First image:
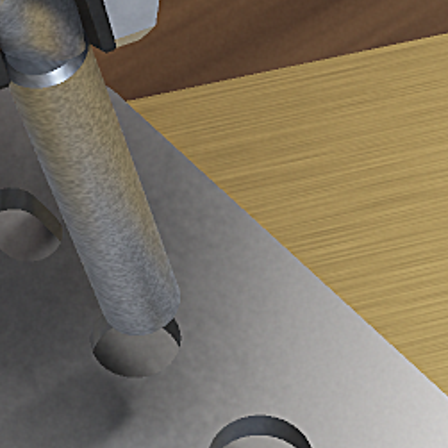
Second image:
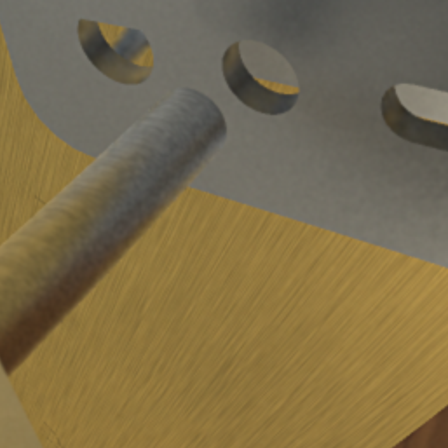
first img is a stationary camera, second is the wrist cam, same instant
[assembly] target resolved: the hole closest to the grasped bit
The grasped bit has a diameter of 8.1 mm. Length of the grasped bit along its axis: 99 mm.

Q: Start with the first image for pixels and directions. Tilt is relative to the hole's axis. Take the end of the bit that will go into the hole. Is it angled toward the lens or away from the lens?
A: Away from the lens

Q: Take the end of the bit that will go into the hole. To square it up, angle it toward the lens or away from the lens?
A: Toward the lens

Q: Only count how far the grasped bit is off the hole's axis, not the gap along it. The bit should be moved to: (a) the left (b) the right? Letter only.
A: a

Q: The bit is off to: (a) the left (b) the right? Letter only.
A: b

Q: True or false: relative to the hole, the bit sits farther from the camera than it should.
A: False

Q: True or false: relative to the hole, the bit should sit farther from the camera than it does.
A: True

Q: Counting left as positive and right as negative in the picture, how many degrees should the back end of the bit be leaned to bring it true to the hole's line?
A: -10°
